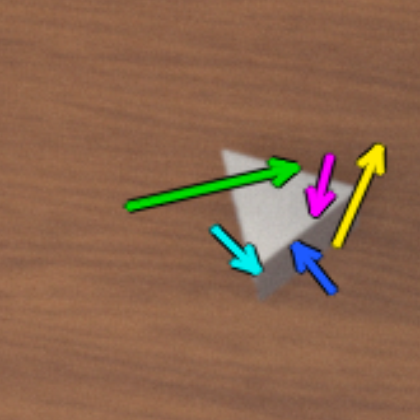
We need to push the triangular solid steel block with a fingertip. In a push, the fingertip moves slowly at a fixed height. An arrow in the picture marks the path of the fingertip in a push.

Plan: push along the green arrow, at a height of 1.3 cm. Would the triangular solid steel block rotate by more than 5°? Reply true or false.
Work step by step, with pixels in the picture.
The push goes from [129, 206] to [294, 167].
In the picture, it goes mostly right.
The center of mass is at [280, 219].
The push's line passes above the center of mass.
Pushing right, above the center of mass, turns it clockwise.
Answer: true
